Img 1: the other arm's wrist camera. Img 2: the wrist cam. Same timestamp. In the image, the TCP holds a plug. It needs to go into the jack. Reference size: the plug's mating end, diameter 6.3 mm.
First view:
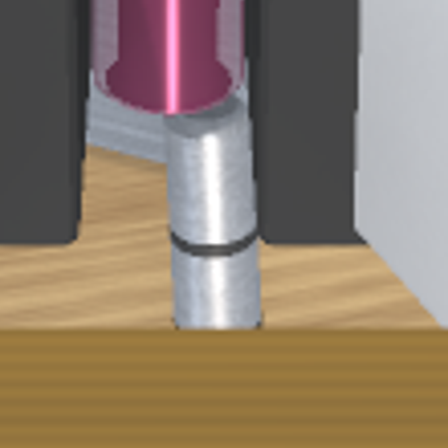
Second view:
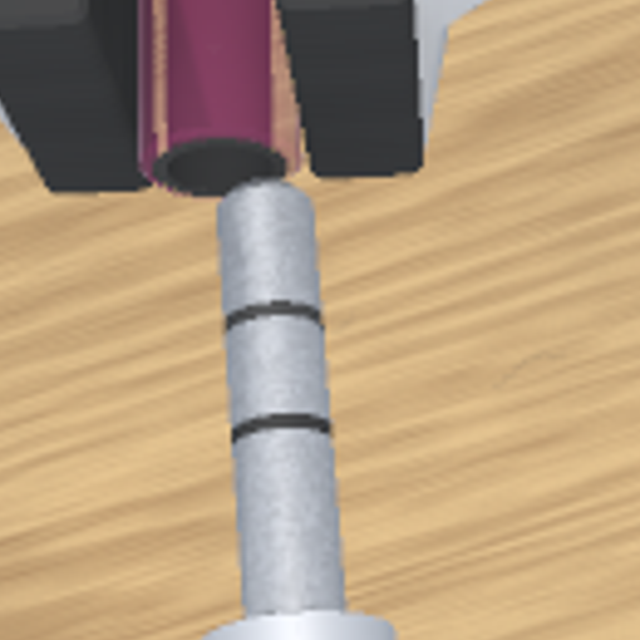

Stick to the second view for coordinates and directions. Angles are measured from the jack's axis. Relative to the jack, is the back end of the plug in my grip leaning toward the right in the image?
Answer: Yes
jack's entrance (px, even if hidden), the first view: [168, 77]

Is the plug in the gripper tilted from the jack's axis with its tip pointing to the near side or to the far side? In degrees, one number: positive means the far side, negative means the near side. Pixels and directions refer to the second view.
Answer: 2

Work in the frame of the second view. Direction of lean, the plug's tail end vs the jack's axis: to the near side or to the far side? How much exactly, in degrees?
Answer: 2 deg to the near side
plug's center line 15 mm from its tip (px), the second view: [279, 408]
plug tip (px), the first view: [207, 104]
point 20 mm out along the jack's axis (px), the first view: [168, 328]
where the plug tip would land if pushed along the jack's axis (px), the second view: [263, 166]
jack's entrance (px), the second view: [220, 168]
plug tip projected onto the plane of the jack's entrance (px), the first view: [207, 78]
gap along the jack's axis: 2.0 mm
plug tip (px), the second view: [263, 194]
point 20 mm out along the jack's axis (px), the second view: [225, 458]

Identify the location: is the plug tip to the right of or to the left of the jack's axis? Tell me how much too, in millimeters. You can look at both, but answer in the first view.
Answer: 2.8 mm right

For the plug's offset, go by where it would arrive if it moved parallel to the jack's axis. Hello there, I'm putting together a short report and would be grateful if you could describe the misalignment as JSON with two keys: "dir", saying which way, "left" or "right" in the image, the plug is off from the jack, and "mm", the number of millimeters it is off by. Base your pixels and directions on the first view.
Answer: {"dir": "right", "mm": 2.8}
